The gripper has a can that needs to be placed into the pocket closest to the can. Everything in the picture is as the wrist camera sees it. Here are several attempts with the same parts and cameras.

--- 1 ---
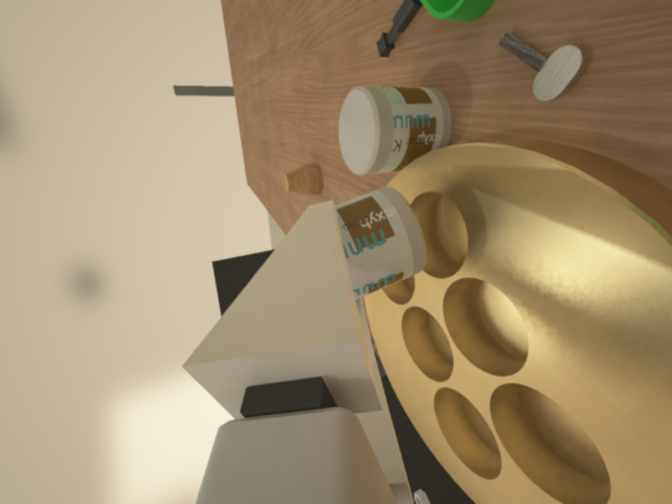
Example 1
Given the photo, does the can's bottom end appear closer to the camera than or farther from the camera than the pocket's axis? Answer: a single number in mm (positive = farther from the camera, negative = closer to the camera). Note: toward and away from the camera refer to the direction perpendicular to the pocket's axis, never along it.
-3.5
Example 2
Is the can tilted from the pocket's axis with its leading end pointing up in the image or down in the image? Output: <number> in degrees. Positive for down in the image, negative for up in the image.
-10
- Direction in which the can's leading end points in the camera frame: [0.92, -0.37, 0.10]

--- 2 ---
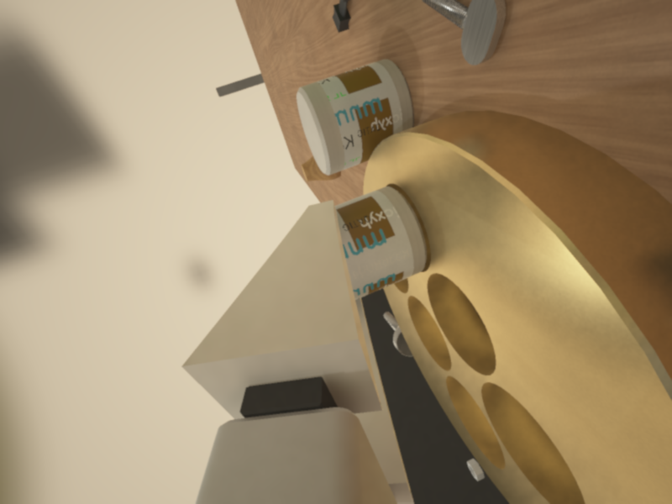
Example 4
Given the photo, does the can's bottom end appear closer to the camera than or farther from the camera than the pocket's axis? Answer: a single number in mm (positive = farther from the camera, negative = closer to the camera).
0.0
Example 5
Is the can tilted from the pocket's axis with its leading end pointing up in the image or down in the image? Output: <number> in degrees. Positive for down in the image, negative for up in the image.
0
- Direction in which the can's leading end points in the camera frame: [0.92, -0.37, 0.10]

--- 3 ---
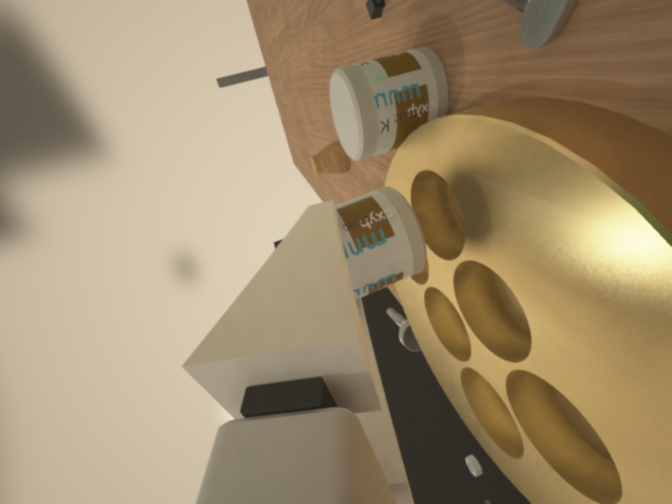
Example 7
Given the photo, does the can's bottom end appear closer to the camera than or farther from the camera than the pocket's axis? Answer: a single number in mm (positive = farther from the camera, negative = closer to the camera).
2.3
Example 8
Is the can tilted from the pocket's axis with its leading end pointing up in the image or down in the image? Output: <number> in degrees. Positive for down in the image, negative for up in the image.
-3
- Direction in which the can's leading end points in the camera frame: [0.92, -0.37, 0.10]

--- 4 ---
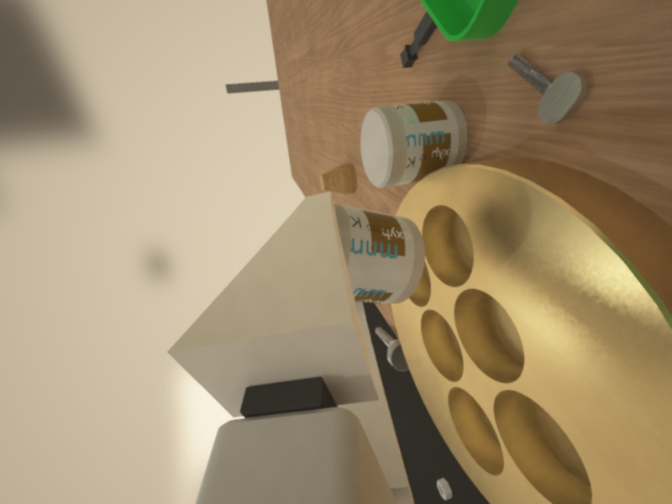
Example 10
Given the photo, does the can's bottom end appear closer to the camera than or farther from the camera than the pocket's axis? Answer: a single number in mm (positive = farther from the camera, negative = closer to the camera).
-3.7
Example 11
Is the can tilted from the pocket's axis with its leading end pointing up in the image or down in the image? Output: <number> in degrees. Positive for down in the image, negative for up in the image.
17
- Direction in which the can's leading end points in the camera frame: [0.91, 0.12, 0.39]

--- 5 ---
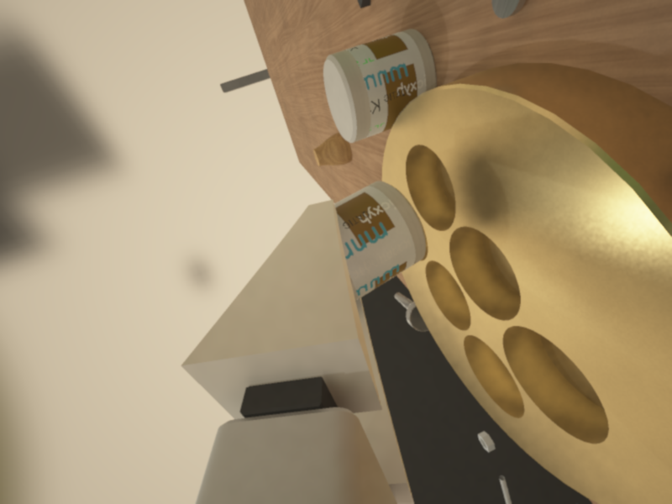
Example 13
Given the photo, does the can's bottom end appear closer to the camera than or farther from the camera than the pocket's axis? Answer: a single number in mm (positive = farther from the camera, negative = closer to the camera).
-3.9
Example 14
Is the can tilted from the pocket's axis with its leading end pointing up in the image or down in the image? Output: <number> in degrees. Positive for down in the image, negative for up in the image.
-8
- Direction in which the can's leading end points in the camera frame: [0.85, -0.49, 0.18]

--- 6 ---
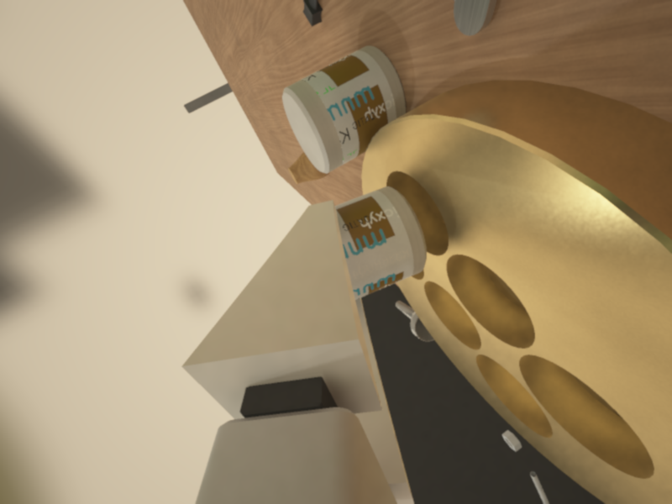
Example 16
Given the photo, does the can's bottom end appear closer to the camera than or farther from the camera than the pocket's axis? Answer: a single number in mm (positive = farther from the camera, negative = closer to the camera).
4.6
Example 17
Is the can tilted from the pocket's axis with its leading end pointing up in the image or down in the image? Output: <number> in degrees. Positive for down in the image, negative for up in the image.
9
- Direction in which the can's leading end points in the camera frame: [0.92, -0.37, 0.10]

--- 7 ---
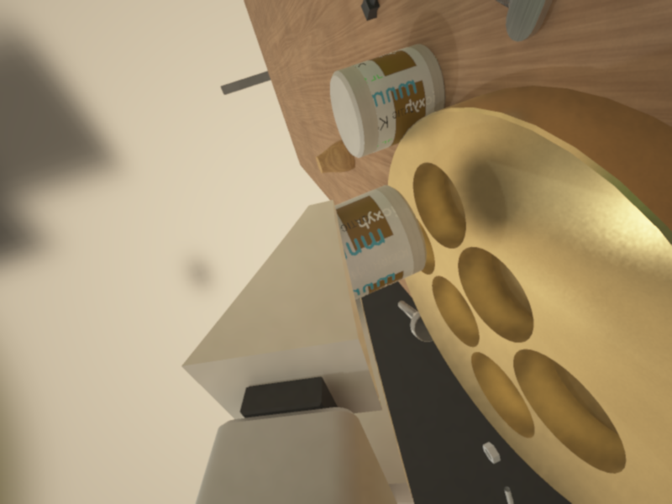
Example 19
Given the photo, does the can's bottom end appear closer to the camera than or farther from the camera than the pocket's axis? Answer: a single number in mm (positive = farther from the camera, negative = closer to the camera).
-5.6
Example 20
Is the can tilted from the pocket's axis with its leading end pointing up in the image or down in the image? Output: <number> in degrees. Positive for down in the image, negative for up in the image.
-1
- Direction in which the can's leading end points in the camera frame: [0.92, -0.39, 0.07]

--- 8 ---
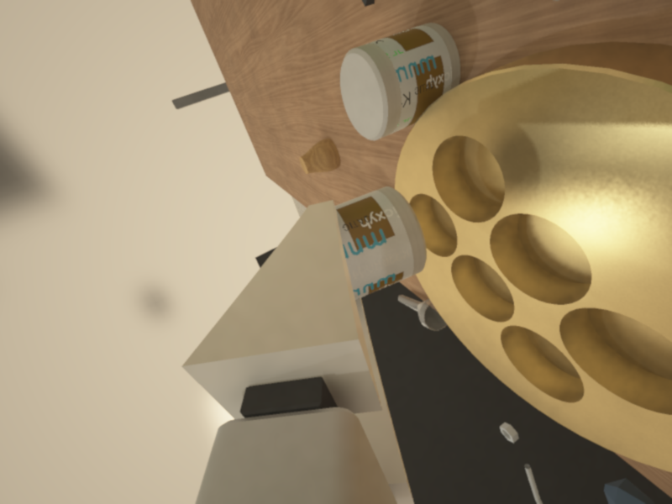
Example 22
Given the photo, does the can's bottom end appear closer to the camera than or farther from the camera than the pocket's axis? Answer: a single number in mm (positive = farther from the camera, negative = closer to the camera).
5.6
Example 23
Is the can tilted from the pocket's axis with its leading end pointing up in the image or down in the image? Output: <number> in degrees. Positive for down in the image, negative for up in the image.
6
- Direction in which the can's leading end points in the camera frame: [0.92, -0.37, 0.10]
